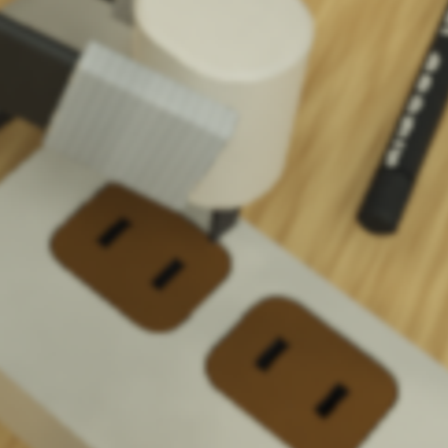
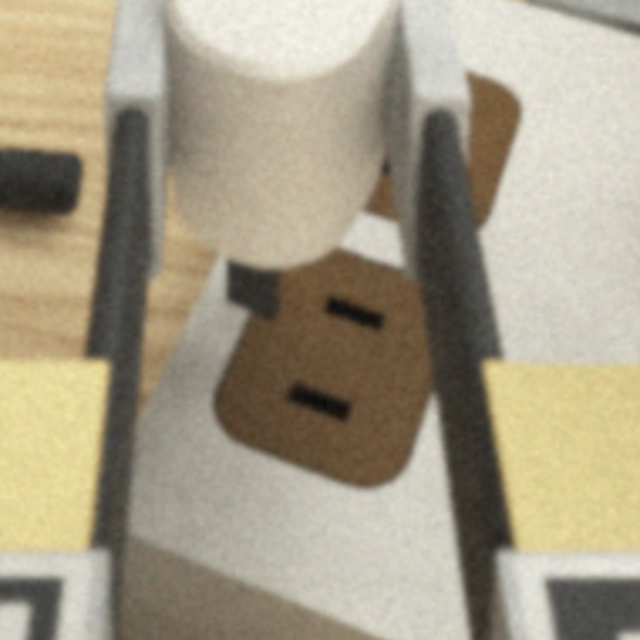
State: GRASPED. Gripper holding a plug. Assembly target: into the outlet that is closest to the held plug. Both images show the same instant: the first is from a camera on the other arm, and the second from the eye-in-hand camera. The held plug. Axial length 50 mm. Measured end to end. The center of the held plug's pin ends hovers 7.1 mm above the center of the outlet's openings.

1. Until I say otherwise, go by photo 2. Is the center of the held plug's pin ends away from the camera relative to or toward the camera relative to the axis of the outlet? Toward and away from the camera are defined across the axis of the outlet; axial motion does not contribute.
Away
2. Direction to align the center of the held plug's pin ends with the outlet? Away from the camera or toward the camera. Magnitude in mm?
Toward, 6 mm
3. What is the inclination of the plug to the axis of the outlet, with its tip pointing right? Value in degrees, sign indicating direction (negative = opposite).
1
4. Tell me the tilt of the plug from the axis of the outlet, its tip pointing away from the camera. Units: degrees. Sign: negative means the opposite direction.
3
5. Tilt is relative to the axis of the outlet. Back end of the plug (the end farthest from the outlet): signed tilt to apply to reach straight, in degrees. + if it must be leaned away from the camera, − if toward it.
3°
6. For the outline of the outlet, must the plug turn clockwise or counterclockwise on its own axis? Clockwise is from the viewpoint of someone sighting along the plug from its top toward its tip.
Counterclockwise
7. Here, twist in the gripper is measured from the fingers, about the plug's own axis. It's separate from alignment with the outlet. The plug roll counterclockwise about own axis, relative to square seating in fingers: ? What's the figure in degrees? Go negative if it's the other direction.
-26
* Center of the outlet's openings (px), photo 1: (140,253)
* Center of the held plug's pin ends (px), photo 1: (196,211)
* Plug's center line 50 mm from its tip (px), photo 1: (224,11)
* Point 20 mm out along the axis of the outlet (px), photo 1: (150,191)
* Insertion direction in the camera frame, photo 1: [-0.04, 0.54, 0.84]
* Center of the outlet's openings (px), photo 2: (337,356)
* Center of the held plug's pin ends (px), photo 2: (275,266)
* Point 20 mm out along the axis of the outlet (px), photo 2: (348,247)
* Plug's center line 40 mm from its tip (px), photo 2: (282,40)
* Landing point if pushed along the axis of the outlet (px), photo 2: (273,303)
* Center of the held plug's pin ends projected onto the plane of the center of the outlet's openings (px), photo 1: (191,232)
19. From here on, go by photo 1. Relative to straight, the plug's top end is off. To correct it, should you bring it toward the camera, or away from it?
toward
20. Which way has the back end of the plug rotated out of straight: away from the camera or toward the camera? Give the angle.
Away from the camera, 2°
